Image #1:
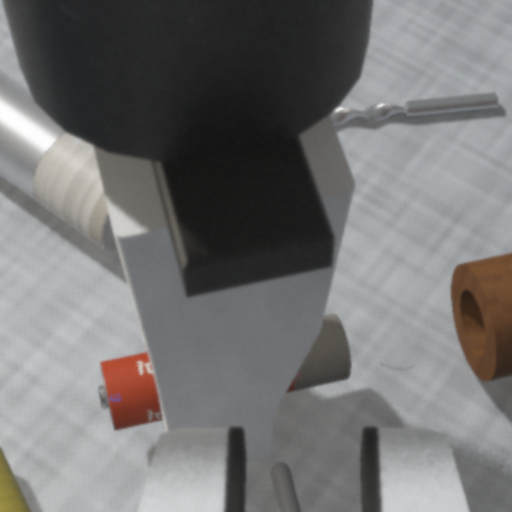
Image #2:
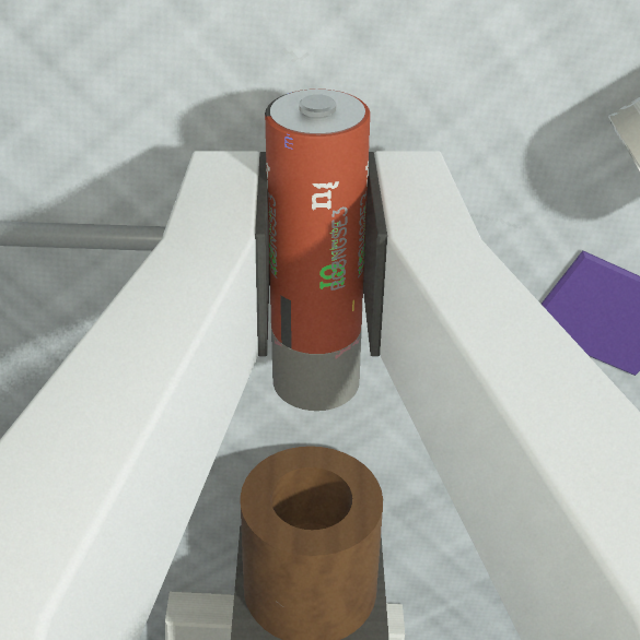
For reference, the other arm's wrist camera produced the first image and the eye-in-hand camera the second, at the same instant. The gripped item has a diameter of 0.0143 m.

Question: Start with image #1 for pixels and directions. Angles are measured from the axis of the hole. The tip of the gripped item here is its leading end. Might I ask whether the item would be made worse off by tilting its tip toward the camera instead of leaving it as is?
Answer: No
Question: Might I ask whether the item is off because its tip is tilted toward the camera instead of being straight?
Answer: No
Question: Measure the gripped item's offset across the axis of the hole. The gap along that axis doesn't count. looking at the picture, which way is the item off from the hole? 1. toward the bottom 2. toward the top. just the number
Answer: 2
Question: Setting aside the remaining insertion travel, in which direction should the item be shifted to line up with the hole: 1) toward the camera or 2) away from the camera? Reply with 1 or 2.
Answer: 2
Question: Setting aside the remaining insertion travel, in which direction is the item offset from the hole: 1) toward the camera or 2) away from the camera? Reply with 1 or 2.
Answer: 1
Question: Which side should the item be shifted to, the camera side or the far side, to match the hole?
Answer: The far side, 1.7 mm.
